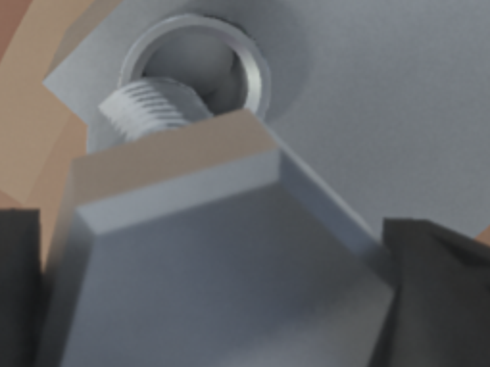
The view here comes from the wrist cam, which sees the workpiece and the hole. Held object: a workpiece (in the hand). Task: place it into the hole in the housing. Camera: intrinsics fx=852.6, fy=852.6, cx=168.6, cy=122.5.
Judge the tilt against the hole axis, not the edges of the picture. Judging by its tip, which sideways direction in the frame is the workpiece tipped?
Left
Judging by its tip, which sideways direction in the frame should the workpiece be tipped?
Right
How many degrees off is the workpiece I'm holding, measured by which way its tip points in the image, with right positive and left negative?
-6°
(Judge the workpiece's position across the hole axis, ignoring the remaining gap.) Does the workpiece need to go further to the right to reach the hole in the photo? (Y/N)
Y
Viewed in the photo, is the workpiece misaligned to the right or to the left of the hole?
Left
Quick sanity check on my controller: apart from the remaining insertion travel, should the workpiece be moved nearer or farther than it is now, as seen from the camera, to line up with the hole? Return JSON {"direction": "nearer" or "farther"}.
{"direction": "farther"}
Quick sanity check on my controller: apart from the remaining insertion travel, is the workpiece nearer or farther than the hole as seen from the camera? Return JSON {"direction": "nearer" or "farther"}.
{"direction": "nearer"}
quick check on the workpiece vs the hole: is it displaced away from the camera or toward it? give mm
toward the camera, 1.1 mm
